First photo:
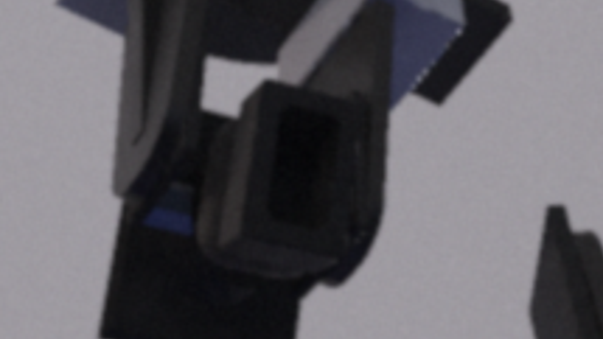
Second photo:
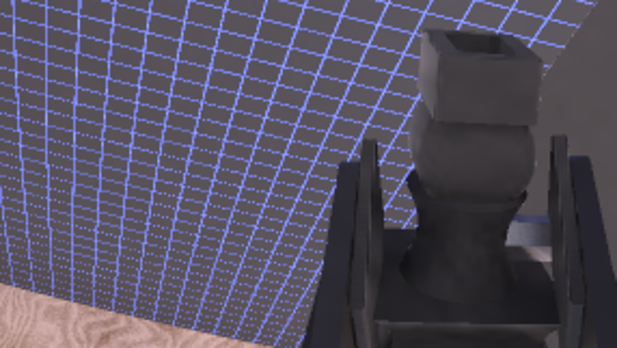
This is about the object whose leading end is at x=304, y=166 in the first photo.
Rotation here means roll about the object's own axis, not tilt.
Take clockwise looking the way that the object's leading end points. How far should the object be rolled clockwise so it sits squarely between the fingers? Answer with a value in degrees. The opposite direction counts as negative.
-8.3
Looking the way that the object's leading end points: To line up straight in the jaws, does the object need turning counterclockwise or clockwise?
Counterclockwise
